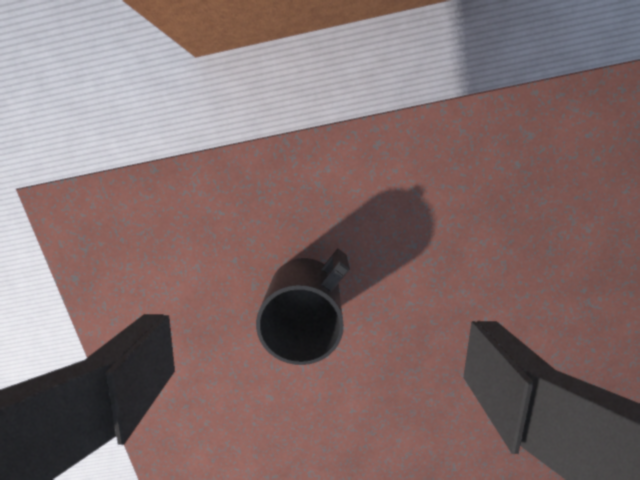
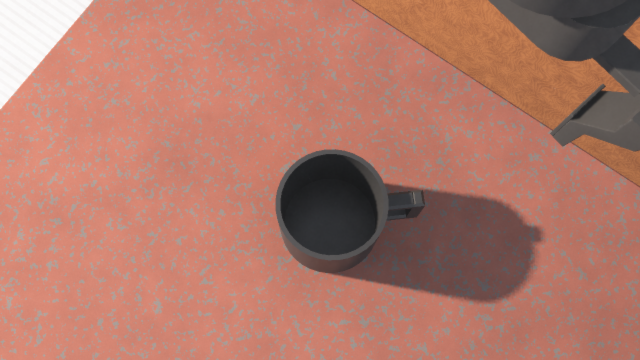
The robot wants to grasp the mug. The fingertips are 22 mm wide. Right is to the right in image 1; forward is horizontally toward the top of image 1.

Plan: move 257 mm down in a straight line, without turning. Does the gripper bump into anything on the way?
Yes
